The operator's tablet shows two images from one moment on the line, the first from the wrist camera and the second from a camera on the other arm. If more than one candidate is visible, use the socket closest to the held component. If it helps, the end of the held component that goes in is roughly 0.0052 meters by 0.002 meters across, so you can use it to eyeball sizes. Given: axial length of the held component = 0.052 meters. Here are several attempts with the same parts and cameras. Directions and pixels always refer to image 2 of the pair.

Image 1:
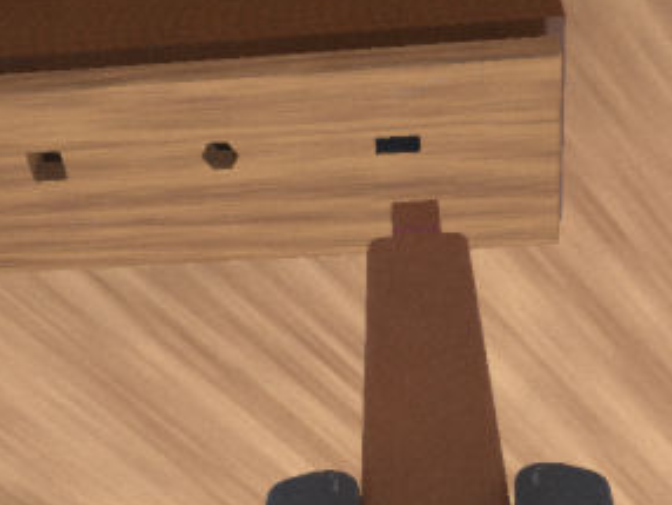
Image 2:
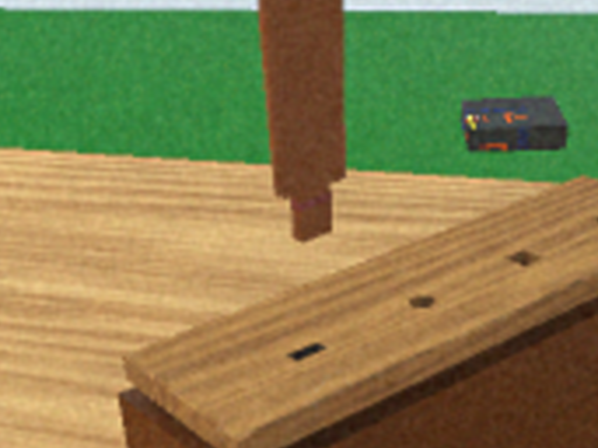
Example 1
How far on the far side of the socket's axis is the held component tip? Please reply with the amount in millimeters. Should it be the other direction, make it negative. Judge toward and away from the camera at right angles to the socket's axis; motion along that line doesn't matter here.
-6.0

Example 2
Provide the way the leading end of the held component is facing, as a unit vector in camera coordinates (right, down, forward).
[0.07, 0.80, 0.60]

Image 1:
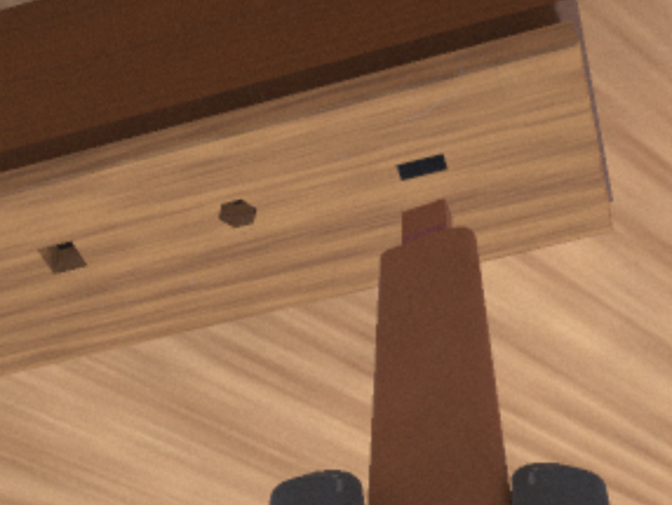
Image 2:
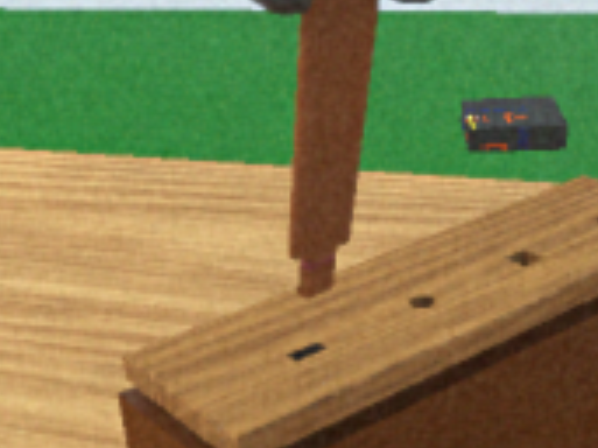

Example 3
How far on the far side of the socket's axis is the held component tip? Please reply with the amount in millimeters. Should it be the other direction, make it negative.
-2.3

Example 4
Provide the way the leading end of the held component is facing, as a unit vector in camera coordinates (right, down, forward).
[-0.05, 0.78, 0.63]
